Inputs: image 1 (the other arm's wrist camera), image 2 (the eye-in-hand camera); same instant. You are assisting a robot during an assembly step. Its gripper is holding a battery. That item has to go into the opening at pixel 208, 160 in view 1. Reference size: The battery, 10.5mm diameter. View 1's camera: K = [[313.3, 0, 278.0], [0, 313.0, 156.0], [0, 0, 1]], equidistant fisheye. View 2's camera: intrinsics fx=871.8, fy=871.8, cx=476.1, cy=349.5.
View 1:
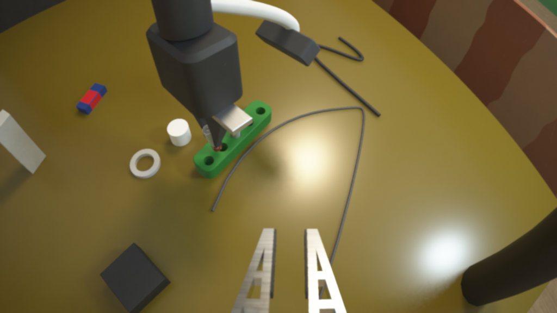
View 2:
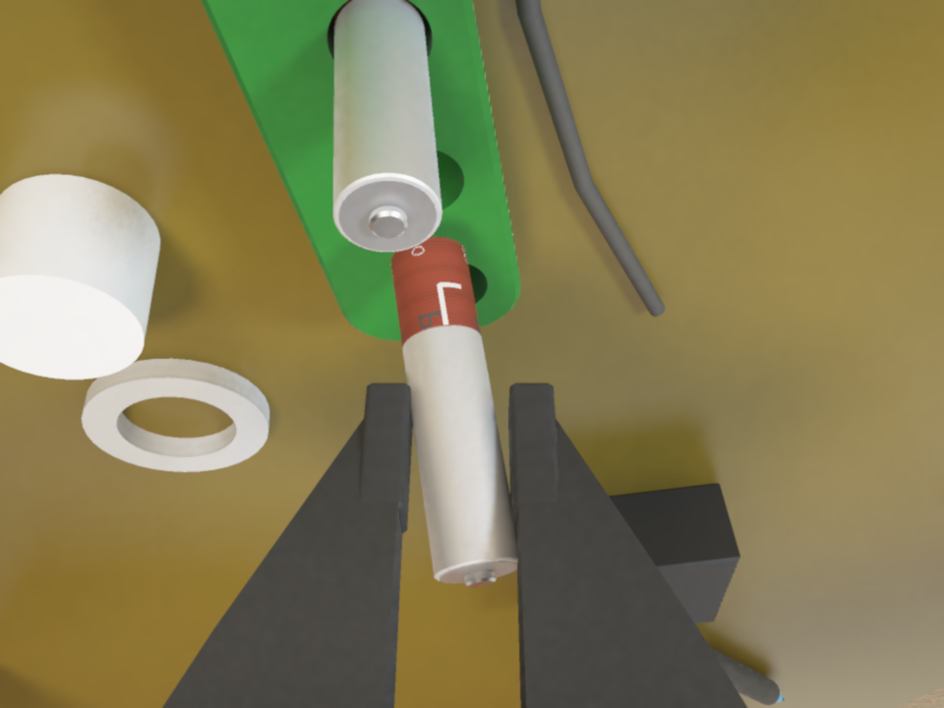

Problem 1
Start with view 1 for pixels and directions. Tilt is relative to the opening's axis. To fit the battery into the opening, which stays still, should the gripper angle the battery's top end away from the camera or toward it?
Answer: Angle the top end 8 degrees away from the camera.

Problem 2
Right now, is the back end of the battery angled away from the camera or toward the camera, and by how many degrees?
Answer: Toward the camera, 8 degrees

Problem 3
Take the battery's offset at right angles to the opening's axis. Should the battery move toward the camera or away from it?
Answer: toward

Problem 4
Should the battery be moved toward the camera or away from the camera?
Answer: toward the camera

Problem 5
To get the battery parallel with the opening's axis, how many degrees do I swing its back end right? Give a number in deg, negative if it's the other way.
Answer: 8

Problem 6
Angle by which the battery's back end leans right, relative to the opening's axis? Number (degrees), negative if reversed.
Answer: -8
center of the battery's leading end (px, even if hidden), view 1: (217, 147)
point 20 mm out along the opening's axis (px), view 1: (206, 150)
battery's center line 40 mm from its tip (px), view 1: (208, 131)
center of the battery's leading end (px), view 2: (428, 256)
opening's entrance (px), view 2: (449, 287)
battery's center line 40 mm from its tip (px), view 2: (473, 539)
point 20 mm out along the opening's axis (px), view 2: (459, 392)
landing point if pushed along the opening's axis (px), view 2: (425, 219)
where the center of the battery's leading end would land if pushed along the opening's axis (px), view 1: (217, 150)

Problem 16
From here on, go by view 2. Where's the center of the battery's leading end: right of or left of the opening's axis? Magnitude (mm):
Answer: left, 3 mm

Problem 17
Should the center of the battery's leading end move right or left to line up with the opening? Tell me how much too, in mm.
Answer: right, 3 mm
